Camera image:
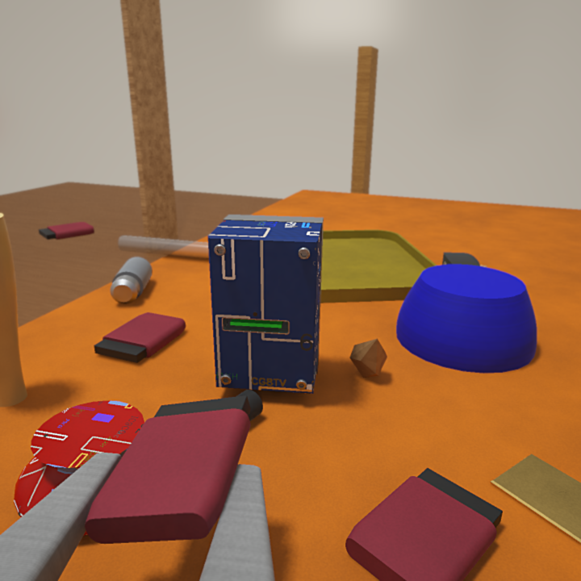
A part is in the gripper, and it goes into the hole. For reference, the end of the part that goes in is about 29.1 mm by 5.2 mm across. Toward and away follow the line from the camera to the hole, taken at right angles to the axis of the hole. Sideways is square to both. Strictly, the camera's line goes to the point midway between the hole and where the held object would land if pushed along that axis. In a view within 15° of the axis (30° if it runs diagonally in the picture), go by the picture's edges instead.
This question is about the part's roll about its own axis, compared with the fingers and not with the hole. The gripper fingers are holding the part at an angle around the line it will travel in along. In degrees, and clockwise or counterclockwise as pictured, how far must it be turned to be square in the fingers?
13 degrees, clockwise
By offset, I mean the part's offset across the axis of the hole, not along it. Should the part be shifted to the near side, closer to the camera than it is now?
No
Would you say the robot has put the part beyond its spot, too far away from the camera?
No
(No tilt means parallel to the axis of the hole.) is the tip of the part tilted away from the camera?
no
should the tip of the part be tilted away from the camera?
yes
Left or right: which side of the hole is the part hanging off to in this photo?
left
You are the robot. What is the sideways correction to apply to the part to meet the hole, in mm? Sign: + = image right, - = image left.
+4.8 mm
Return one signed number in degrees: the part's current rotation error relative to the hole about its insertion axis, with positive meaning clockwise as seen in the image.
-13
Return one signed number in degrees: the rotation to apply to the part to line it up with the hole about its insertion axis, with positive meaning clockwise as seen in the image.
13
